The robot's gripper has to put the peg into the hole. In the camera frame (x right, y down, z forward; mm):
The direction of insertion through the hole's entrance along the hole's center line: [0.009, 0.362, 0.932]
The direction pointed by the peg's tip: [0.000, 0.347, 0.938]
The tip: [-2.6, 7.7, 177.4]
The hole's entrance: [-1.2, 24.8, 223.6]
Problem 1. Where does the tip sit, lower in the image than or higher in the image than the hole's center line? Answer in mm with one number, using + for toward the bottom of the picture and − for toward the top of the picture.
0.8
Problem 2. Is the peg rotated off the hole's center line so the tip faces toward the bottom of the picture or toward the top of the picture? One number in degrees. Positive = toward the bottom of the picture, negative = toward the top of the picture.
-1
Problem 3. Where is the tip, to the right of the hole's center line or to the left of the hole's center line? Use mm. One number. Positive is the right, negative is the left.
-0.9
